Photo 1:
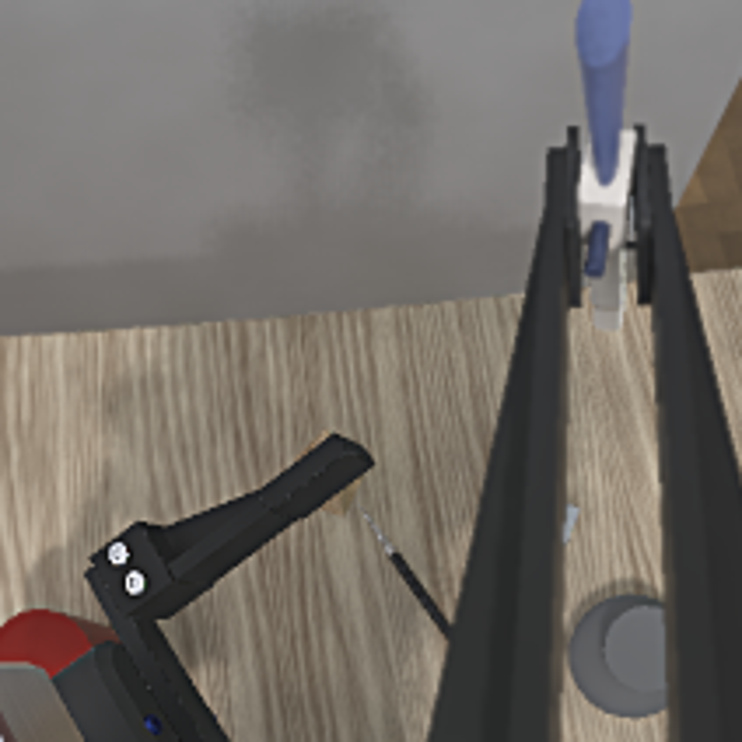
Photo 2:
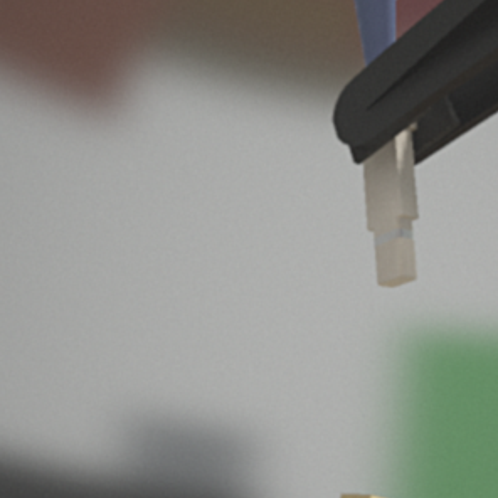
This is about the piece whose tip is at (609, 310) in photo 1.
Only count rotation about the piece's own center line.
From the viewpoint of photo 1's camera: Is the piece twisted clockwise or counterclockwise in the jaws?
Clockwise

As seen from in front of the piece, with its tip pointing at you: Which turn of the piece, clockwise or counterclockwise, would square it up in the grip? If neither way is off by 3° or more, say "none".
Clockwise

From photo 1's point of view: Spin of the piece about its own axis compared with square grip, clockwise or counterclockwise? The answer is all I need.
Clockwise

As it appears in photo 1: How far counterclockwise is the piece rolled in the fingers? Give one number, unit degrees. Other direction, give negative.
-9
